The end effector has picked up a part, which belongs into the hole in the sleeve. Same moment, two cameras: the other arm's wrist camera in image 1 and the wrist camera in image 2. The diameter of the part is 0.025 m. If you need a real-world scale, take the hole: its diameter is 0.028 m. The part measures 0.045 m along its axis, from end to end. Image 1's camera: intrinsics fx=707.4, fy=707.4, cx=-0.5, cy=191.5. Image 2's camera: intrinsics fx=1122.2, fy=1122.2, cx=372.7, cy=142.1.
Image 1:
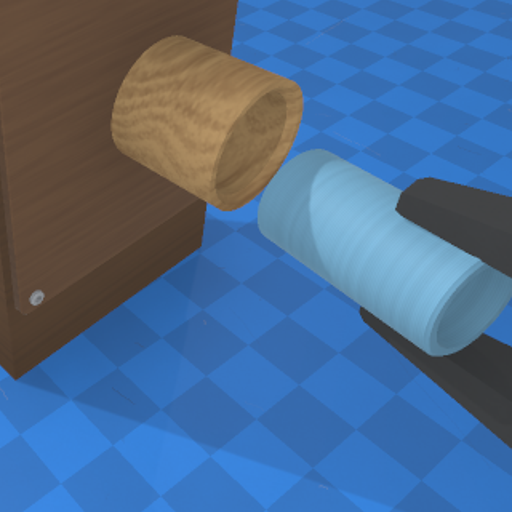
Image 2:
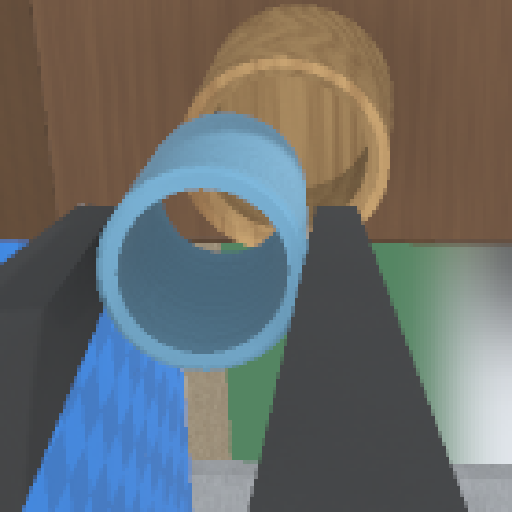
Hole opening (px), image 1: (258, 148)
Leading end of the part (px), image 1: (298, 195)
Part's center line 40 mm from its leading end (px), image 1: (450, 290)
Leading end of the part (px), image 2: (225, 191)
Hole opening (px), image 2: (284, 159)
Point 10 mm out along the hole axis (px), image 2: (277, 183)
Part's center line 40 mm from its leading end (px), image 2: (206, 259)
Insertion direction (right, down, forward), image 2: [0.03, -0.37, 0.93]
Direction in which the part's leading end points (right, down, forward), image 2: [-0.07, -0.17, 0.98]
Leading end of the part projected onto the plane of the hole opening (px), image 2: (237, 160)
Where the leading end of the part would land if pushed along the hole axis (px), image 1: (254, 172)

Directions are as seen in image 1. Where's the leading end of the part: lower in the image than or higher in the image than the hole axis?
Lower

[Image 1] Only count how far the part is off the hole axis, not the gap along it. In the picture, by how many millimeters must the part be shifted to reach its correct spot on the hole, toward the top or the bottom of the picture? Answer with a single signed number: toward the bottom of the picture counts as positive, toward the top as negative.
-5.9 mm

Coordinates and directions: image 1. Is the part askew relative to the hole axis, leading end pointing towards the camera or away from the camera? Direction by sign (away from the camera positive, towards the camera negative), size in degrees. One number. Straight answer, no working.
13

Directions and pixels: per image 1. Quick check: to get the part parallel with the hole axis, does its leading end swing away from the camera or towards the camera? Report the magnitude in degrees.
Towards, 13°

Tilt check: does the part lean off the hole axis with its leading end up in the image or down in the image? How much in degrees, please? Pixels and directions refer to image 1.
Up, 4°

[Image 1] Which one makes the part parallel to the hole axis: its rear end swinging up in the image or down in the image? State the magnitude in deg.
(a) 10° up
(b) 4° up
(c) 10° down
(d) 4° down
b

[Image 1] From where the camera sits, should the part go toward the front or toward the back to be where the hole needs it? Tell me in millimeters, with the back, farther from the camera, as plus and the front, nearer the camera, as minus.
-5.3 mm

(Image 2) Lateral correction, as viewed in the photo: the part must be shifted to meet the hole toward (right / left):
Right

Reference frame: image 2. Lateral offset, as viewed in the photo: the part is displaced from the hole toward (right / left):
Left
